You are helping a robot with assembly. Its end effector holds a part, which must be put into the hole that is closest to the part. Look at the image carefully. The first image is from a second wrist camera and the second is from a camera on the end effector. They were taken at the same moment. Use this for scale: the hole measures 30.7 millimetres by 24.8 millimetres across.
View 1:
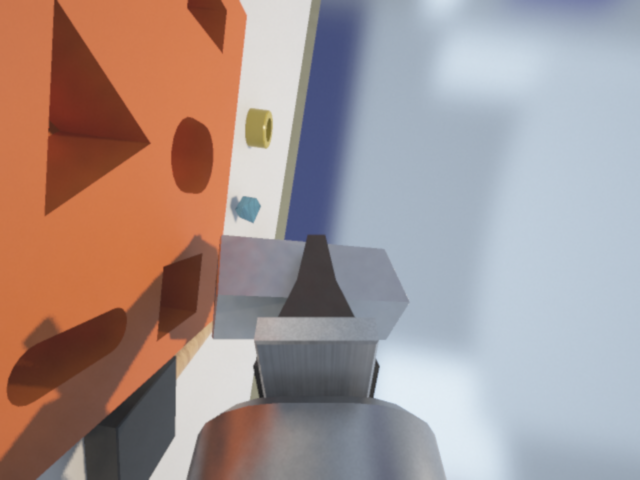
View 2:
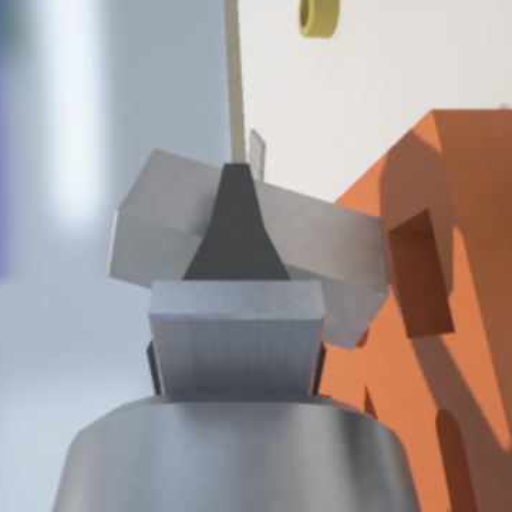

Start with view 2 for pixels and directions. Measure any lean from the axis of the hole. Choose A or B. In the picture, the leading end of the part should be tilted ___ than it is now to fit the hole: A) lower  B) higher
B

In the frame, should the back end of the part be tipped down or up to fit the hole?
down
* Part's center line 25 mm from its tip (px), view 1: (284, 288)
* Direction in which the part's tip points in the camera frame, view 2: [0.96, 0.30, 0.01]
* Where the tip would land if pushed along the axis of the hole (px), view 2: (409, 280)
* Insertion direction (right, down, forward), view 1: [-0.99, -0.15, 0.05]
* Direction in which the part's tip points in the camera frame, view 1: [-0.96, -0.08, -0.28]
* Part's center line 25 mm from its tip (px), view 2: (280, 255)

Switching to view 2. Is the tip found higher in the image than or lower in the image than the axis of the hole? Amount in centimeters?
0.10 cm lower
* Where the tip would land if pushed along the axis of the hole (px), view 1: (182, 280)
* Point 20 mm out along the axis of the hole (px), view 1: (236, 301)
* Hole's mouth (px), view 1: (182, 292)
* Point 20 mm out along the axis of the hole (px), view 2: (346, 279)
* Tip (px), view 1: (215, 285)

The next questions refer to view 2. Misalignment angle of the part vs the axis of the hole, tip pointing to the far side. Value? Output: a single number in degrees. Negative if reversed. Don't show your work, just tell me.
-4

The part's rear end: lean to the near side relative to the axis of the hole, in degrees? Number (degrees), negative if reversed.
-4
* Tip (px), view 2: (367, 282)

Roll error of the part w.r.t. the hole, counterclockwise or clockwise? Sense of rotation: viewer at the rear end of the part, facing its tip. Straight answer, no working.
Counterclockwise

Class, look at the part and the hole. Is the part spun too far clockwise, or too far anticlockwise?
anticlockwise

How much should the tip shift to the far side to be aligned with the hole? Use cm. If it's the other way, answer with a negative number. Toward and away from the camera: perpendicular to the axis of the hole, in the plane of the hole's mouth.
-0.46

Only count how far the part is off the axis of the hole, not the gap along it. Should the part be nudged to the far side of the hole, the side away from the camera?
No
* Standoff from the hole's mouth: 1.21 cm
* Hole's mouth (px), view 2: (417, 276)
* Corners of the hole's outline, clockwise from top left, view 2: (387, 232), (428, 207), (455, 333), (406, 338)

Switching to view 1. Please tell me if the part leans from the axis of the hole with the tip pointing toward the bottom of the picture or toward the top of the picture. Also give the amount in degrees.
7 degrees down
